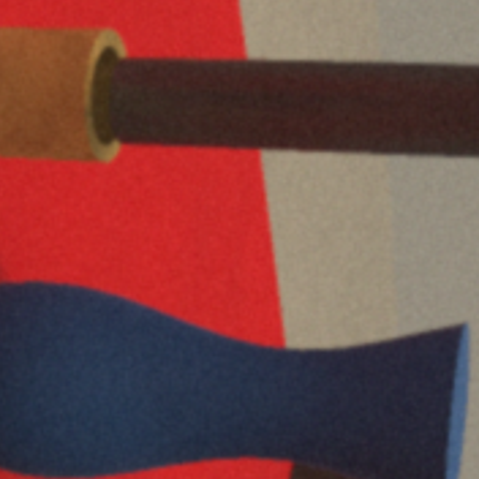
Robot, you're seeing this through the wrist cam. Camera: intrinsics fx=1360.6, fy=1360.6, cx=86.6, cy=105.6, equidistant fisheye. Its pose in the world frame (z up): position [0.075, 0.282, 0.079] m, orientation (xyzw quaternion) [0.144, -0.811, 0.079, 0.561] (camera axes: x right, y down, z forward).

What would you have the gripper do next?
It's lined up and straight, so slide it straight in.
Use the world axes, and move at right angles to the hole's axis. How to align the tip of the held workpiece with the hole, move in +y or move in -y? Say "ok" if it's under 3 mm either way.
ok
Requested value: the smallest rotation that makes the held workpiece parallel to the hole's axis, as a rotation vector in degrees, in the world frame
[0, 0, 0]
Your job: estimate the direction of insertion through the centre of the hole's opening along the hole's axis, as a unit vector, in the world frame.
[0.00, 0.00, -1.00]
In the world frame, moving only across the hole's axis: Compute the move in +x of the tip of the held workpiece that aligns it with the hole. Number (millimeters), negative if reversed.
0.1
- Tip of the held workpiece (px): (124, 100)
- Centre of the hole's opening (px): (108, 95)
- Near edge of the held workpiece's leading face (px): (109, 100)
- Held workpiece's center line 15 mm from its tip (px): (303, 105)
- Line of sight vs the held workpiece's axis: 70°
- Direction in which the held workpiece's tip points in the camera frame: [-0.93, -0.03, 0.36]
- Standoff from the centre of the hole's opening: 1.4 mm
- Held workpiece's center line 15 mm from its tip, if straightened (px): (303, 106)
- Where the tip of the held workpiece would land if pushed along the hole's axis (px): (108, 100)
